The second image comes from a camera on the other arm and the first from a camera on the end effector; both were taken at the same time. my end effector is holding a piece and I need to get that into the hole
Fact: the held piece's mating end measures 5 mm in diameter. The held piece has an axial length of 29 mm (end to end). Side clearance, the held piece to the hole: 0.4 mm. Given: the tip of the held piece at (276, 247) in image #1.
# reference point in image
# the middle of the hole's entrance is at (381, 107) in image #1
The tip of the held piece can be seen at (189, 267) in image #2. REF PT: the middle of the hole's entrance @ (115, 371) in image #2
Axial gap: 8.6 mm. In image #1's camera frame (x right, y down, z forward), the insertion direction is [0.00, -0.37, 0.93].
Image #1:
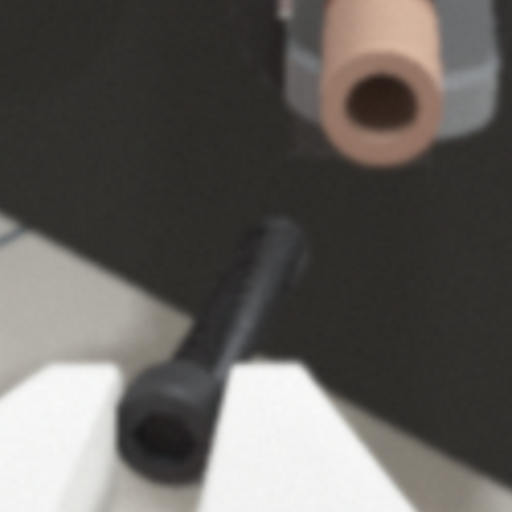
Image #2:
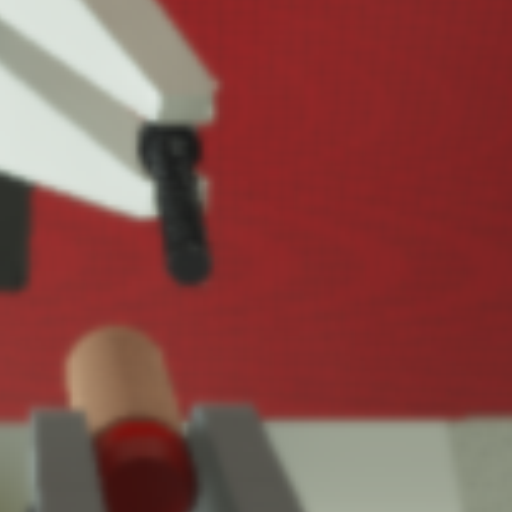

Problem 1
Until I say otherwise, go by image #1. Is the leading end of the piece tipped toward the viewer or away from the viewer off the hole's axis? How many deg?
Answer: Toward, 3 deg
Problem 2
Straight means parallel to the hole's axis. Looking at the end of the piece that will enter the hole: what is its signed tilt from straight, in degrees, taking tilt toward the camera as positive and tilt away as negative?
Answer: 3°
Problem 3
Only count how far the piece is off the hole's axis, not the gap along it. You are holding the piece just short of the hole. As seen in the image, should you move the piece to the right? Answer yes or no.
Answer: Yes
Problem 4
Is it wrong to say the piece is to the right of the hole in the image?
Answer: Yes
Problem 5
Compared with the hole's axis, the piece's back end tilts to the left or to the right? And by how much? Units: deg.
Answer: Left, 12 deg
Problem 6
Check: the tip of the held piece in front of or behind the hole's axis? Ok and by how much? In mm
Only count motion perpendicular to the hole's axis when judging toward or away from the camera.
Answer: Behind, 8 mm
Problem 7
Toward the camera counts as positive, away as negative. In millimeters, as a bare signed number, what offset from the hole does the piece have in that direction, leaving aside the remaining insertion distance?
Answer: -8
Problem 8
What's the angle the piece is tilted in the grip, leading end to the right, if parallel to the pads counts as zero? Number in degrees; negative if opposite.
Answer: 12
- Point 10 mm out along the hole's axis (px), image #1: (382, 156)
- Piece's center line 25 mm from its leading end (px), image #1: (182, 409)
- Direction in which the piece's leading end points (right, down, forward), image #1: [0.21, -0.40, 0.89]
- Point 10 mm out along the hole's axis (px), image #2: (106, 331)
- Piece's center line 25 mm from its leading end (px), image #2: (170, 154)
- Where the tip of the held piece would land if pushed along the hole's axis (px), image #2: (203, 298)
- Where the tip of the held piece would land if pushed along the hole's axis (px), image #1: (279, 202)
